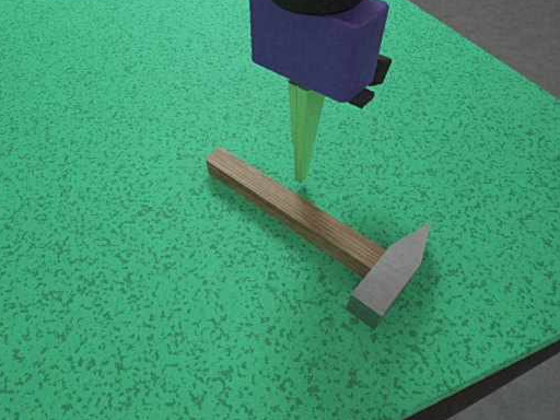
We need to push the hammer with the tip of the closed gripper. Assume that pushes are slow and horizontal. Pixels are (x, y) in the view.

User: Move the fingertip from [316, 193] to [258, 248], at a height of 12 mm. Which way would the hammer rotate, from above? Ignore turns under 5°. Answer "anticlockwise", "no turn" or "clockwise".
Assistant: anticlockwise
